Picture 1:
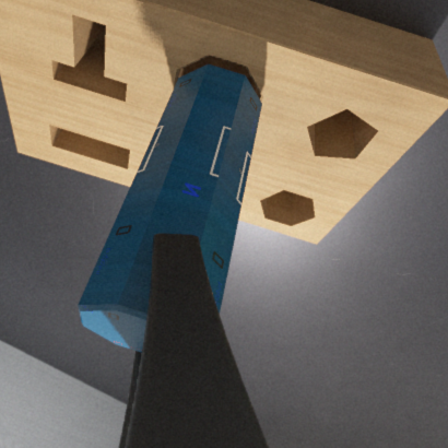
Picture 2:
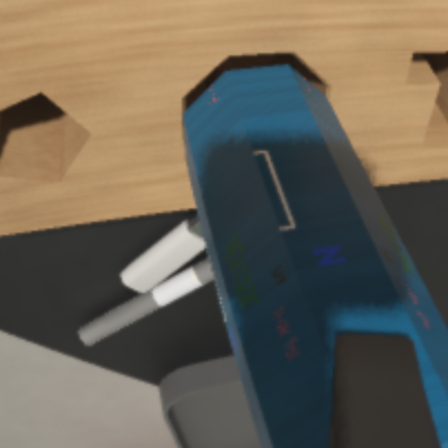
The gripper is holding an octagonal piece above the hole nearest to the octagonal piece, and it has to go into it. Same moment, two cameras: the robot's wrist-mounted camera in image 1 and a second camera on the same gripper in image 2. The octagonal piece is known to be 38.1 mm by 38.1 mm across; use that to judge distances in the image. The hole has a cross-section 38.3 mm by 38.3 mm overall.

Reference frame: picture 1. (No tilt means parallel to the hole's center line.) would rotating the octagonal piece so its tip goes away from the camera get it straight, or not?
yes

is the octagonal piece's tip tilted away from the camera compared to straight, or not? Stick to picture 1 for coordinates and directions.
no

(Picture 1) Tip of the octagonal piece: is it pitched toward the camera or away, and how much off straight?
Toward, 3°

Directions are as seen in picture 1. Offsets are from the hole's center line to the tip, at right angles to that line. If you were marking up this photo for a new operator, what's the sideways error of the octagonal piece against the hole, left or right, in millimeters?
Right, 1 mm
